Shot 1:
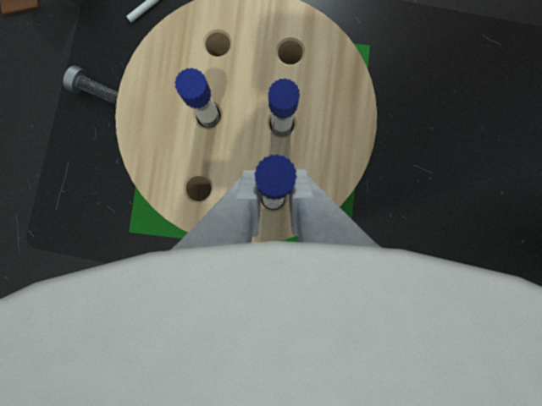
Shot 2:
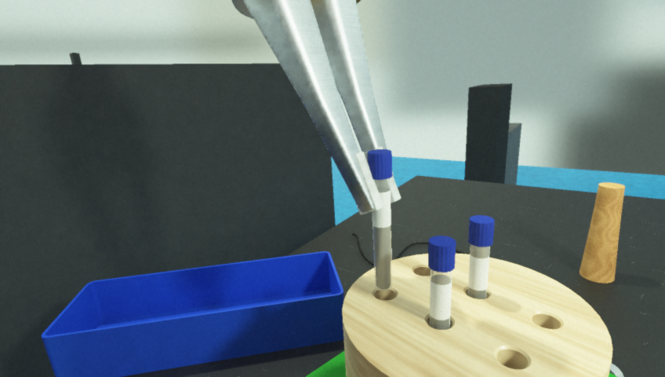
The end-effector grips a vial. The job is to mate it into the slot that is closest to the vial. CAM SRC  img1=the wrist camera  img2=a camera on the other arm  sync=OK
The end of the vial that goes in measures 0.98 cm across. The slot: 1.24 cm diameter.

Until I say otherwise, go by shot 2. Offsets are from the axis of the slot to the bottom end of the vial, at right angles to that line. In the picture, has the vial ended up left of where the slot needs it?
Yes

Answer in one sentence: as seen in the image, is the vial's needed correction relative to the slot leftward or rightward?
Its needed correction is rightward.
